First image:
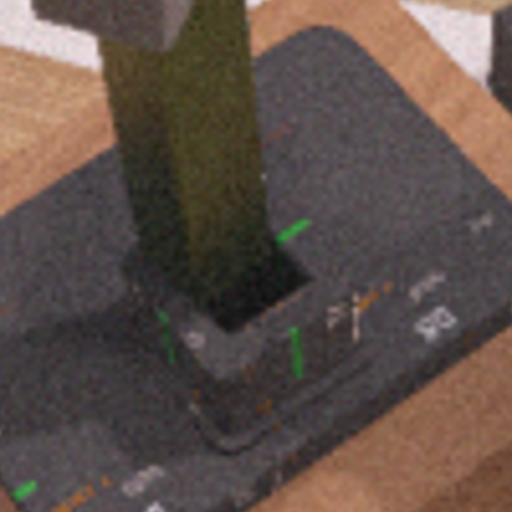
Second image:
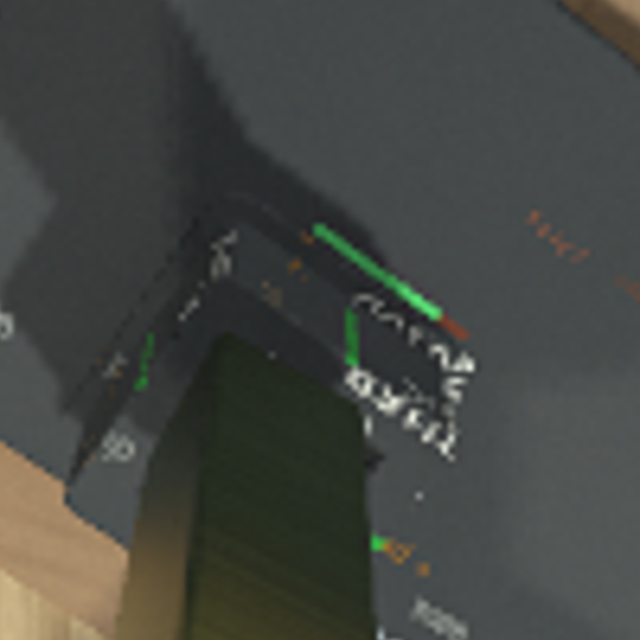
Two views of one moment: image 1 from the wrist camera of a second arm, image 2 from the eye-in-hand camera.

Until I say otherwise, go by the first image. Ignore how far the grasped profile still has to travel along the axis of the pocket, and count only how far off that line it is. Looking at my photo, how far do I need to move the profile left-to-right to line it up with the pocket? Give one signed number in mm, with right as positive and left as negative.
+4.5 mm
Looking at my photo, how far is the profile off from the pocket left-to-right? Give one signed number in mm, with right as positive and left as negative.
-4.5 mm
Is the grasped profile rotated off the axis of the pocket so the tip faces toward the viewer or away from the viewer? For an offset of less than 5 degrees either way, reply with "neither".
neither
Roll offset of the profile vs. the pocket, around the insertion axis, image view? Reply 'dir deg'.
ccw 6
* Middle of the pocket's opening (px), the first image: (238, 271)
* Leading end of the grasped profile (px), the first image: (205, 249)
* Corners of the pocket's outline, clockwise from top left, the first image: (167, 263), (249, 210), (309, 278), (226, 334)
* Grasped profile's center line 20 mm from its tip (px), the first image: (194, 178)
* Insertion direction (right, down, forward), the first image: [-0.05, 0.46, 0.89]
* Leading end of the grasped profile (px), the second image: (254, 439)
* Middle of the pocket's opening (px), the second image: (259, 473)
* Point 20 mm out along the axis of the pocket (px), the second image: (254, 553)
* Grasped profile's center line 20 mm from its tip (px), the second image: (248, 519)
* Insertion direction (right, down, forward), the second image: [0.00, -0.49, 0.87]
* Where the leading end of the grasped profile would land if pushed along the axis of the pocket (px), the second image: (255, 422)
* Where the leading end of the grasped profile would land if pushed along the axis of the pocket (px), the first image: (207, 265)
